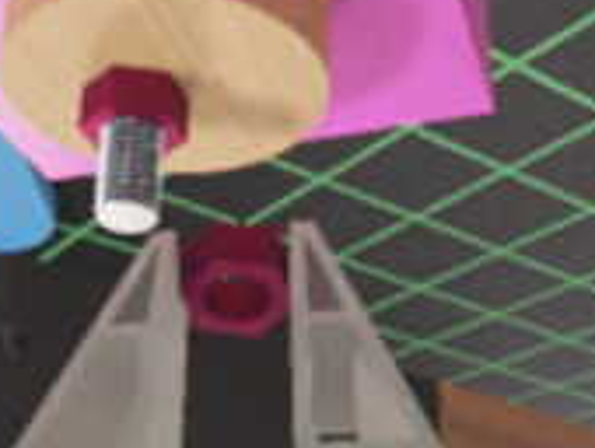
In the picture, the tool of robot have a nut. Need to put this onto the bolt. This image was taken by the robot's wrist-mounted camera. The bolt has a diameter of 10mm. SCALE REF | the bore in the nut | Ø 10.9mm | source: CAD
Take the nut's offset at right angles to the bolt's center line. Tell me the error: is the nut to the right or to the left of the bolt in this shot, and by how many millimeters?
To the right, 17.6 millimeters
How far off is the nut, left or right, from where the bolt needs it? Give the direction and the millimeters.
17.6 mm right
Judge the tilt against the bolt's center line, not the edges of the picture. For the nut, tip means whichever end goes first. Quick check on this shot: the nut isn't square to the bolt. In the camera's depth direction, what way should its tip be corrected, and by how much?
Toward the camera, 17°
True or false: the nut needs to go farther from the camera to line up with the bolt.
True
